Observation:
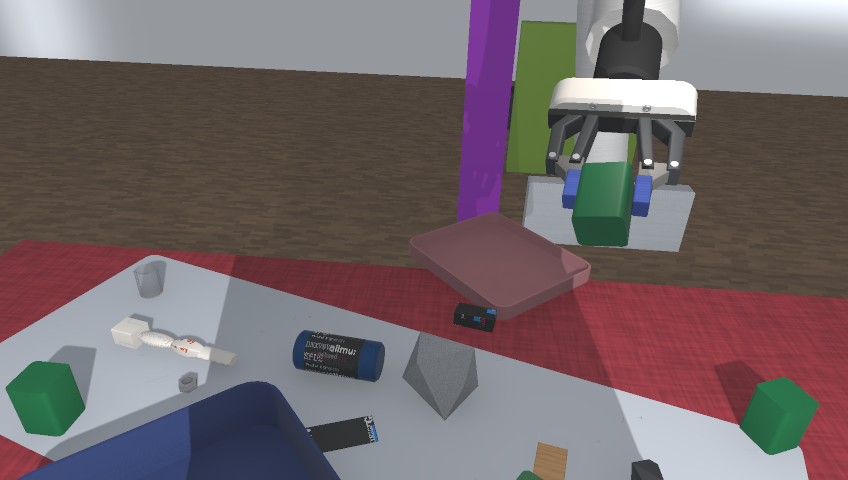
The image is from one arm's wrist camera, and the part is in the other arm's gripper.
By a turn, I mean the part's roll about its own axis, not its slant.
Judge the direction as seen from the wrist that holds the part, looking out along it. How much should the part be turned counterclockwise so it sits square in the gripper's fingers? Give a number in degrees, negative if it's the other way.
+10
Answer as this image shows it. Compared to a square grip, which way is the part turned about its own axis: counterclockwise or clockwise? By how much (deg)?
10 deg counterclockwise
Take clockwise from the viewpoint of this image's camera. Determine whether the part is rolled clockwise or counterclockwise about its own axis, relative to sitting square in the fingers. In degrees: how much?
10 deg counterclockwise
